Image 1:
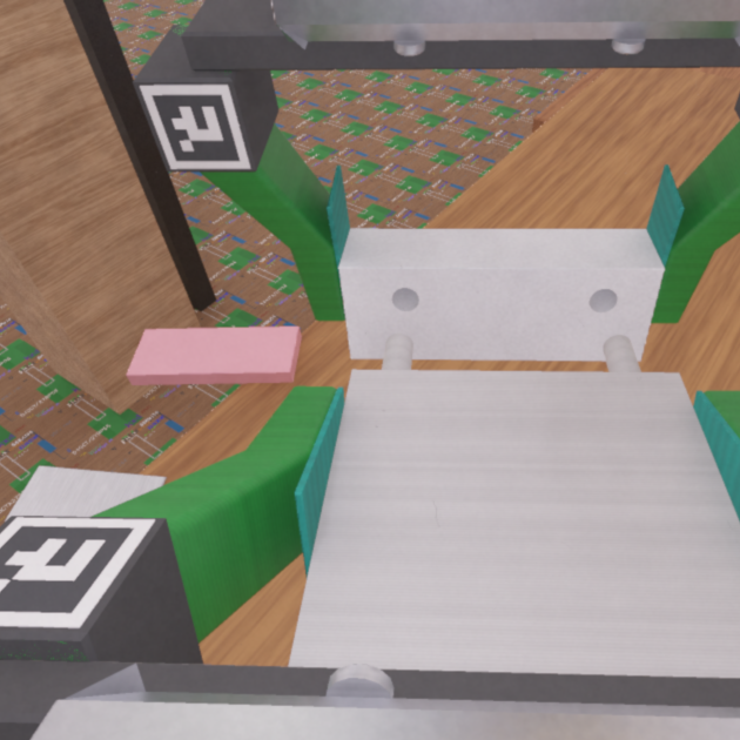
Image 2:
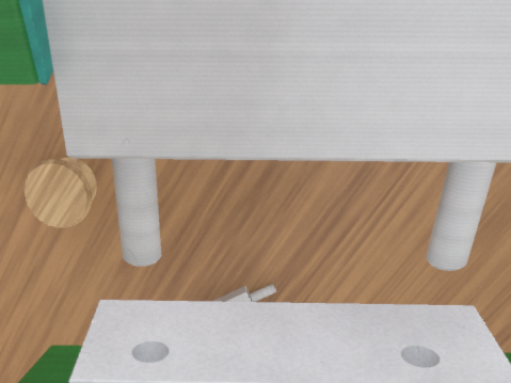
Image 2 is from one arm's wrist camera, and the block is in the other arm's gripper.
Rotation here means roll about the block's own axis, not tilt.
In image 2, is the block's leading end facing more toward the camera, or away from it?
away

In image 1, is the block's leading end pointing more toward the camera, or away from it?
away

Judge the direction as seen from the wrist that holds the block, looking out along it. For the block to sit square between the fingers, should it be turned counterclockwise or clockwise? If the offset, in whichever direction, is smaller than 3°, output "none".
none
